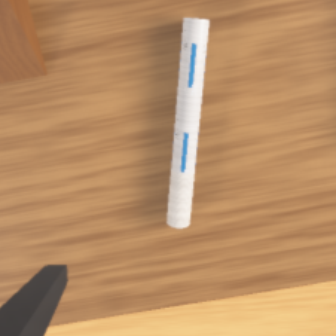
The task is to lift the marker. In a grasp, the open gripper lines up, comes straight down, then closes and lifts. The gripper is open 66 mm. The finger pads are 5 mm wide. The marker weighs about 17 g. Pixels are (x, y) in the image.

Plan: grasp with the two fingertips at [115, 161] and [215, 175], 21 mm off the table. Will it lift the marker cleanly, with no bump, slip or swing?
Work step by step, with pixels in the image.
Way in: clear.
Between the pads: nothing. They close 5 mm short of it.
Answer: No.
